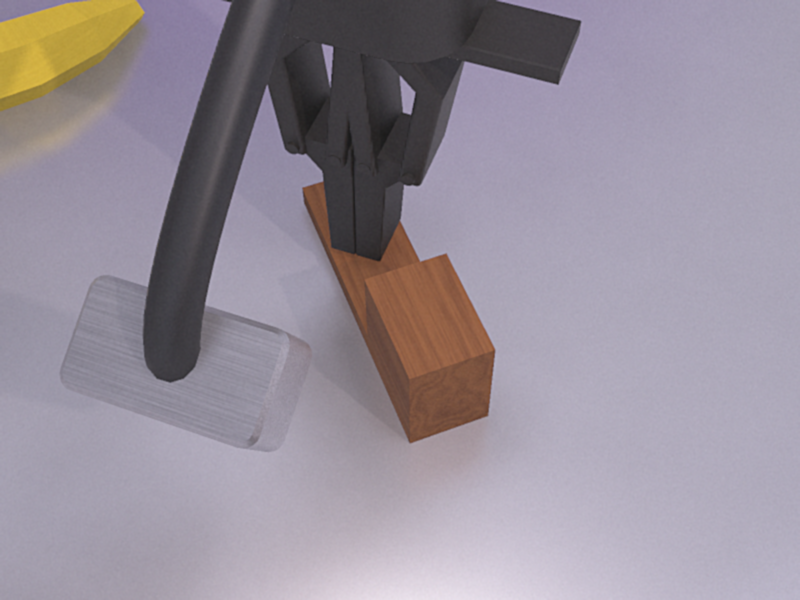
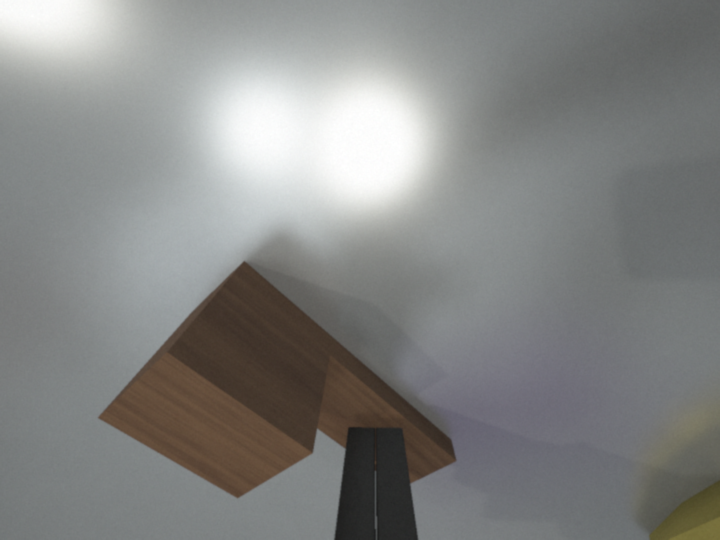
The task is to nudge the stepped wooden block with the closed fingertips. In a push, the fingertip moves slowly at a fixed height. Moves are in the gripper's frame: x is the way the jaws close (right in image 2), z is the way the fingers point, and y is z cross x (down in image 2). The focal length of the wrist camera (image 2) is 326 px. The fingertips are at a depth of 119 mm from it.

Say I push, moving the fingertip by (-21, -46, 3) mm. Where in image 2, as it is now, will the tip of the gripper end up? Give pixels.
(306, 346)

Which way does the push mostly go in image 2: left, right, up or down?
up

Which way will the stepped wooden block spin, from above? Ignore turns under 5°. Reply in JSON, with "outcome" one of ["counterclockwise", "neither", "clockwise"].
{"outcome": "counterclockwise"}

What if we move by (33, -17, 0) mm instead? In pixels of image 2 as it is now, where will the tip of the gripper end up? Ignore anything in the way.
(472, 417)

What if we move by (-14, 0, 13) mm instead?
(340, 416)
